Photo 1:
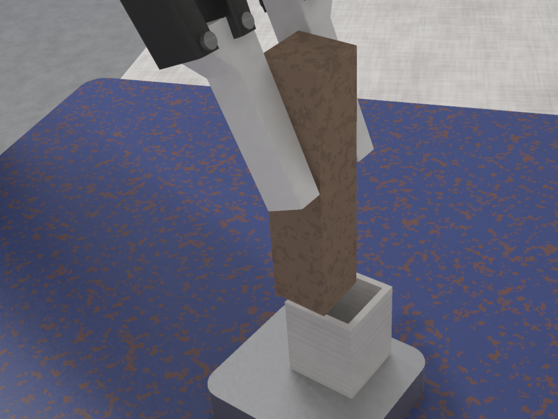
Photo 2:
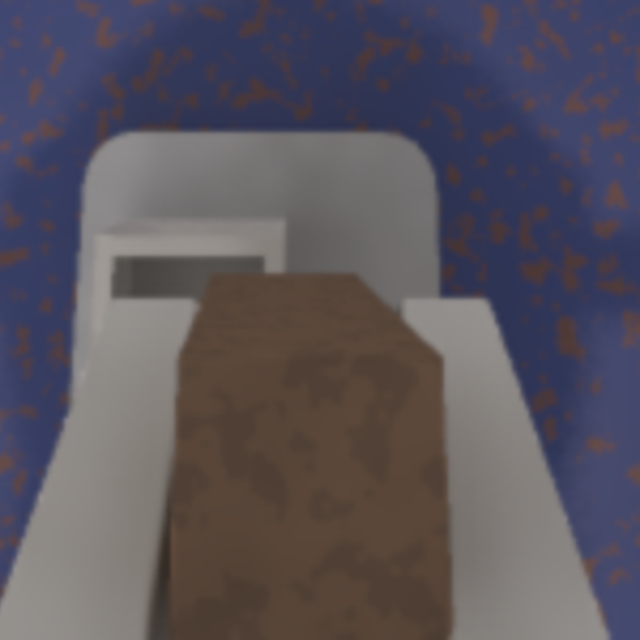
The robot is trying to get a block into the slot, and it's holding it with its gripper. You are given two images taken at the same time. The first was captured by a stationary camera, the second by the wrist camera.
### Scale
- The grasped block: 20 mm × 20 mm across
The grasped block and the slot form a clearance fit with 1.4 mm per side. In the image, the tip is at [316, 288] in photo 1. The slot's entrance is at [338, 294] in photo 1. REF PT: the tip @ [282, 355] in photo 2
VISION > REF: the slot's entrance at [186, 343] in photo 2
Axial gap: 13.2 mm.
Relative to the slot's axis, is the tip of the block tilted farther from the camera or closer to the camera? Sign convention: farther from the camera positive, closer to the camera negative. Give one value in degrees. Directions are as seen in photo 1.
3
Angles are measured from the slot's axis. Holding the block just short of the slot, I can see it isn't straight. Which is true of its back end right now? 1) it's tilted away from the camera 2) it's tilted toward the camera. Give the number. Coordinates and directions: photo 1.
2
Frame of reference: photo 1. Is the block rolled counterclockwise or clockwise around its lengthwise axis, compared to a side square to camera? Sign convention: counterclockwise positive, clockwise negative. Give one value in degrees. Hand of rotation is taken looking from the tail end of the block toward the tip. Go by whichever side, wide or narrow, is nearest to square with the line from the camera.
-36
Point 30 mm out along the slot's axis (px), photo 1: [336, 227]
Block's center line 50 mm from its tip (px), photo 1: [311, 166]
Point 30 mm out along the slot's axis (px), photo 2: [165, 383]
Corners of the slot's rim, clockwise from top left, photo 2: [113, 255], [265, 256], [262, 435], [103, 434]
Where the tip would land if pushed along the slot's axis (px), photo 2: [283, 339]
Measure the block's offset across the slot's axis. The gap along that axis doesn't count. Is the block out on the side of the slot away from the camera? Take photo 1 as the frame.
No
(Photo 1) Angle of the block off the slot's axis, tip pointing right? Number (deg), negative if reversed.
-1
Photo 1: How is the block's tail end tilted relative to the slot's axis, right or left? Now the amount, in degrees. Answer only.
Right, 1 degree
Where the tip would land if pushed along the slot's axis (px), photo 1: [317, 317]
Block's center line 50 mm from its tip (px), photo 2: [294, 422]
